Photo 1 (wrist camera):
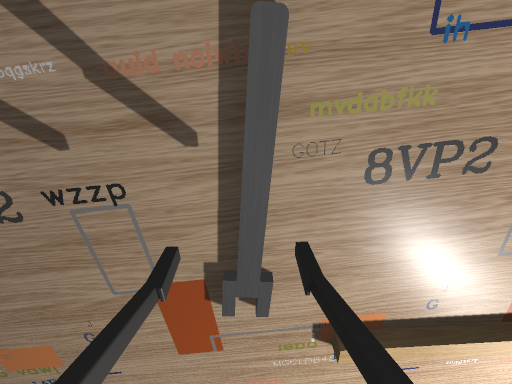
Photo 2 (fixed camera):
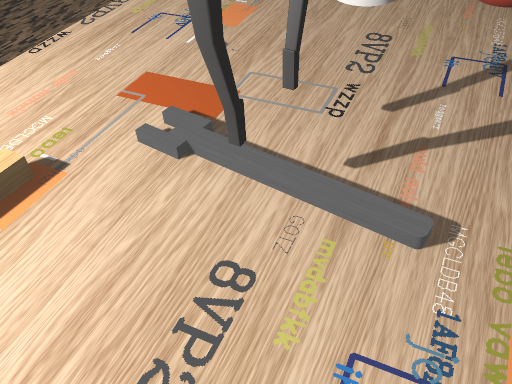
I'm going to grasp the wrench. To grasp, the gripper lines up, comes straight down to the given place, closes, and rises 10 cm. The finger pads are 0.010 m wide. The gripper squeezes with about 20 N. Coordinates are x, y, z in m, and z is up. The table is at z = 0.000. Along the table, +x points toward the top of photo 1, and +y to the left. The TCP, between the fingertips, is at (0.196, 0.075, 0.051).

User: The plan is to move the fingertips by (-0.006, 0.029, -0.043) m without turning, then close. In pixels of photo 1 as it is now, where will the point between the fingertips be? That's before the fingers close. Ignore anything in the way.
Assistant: (204, 221)

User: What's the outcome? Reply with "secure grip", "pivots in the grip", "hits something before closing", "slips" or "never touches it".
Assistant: hits something before closing
